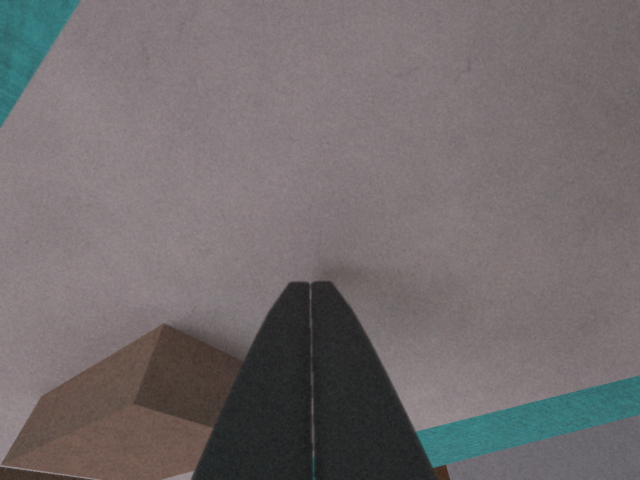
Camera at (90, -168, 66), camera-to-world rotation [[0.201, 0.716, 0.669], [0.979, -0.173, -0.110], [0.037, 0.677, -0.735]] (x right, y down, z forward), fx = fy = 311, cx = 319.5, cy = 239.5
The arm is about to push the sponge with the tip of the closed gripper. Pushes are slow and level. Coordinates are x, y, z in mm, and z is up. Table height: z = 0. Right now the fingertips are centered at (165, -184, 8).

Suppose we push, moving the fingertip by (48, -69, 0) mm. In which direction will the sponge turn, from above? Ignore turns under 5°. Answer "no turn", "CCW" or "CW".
no turn

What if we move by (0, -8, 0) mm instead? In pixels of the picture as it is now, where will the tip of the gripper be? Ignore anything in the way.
(284, 302)

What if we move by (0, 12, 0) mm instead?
(349, 291)

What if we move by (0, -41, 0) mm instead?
(183, 317)

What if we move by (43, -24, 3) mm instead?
(274, 376)

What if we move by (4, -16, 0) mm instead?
(264, 312)

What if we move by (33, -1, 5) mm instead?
(328, 365)
